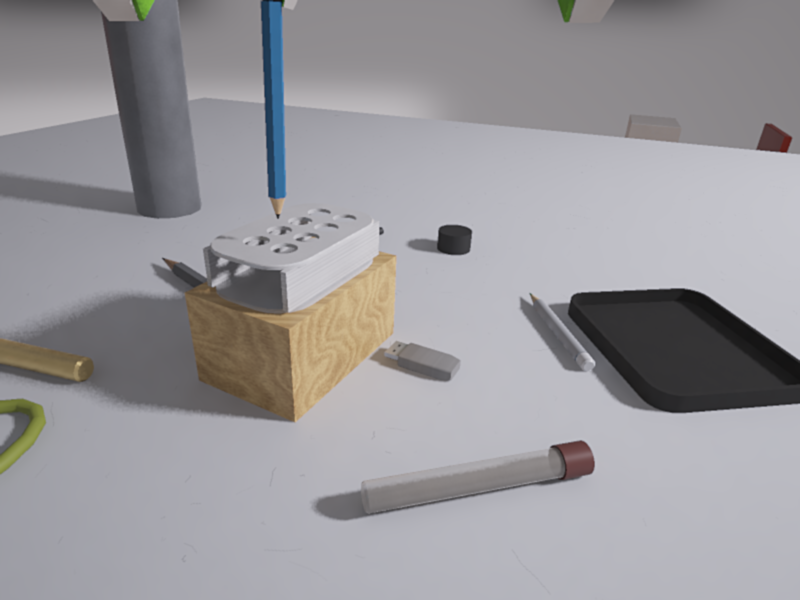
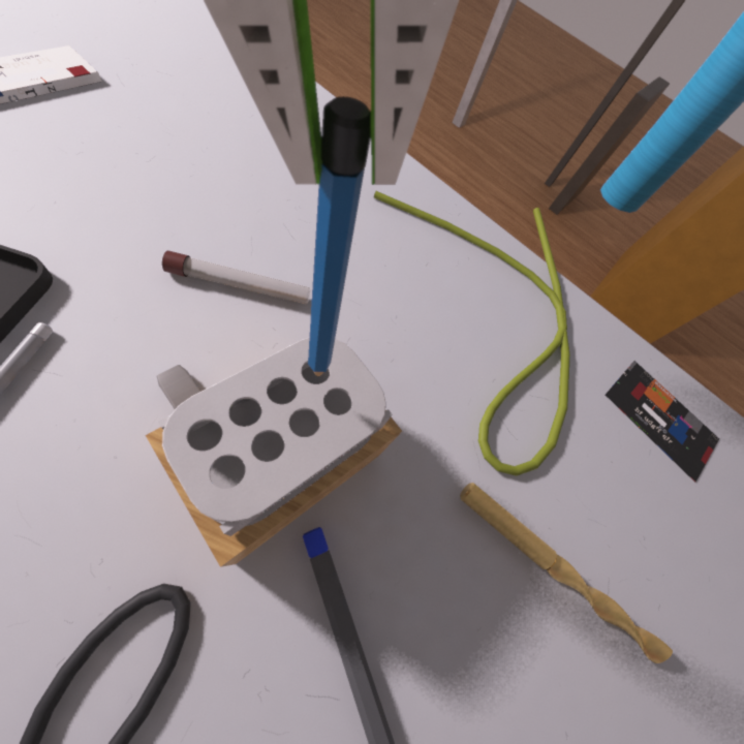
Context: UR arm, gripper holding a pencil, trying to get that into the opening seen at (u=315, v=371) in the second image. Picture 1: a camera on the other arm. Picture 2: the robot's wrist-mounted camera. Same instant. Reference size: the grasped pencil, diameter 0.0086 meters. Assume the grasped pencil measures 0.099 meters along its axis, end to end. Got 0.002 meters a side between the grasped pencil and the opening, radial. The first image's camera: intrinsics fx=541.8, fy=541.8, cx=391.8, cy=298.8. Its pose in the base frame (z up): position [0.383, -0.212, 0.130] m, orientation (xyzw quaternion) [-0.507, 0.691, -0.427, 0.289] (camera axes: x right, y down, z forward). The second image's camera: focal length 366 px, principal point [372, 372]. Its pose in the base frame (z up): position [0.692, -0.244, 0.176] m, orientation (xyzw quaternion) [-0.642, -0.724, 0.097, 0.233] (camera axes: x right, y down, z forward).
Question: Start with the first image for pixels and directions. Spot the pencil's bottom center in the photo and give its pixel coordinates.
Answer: [278, 218]
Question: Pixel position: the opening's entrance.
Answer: [284, 248]
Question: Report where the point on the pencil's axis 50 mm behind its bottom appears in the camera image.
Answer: [274, 106]
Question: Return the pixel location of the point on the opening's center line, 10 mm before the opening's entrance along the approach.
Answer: [283, 227]
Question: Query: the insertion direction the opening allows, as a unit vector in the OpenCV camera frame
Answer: [-0.03, 0.88, 0.47]
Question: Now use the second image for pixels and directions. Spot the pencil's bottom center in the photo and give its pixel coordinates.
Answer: [317, 376]
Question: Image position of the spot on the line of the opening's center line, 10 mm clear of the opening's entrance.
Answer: [317, 360]
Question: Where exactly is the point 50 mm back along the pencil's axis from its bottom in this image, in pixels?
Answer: [327, 295]
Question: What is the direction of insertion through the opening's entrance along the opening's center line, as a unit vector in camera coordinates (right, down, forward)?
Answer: [-0.21, 0.44, 0.87]
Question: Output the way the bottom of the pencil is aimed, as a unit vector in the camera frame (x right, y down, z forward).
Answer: [-0.18, 0.46, 0.87]
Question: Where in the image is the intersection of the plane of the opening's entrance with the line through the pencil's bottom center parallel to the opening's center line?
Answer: [315, 388]
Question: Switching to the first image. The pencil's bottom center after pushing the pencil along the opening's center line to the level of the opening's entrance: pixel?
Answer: [279, 242]
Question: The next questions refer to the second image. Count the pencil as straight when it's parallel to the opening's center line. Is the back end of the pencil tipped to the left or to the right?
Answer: left
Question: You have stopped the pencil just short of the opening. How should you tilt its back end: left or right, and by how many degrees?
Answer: Right, 2°
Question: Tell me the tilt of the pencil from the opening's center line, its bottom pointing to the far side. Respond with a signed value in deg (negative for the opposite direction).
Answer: -1
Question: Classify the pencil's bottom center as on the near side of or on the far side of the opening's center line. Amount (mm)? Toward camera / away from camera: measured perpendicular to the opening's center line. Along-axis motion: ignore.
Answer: Near side, 7.9 mm
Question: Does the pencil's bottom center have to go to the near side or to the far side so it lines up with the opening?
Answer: Far side
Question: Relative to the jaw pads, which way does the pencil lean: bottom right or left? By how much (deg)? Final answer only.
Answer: Left, 11°
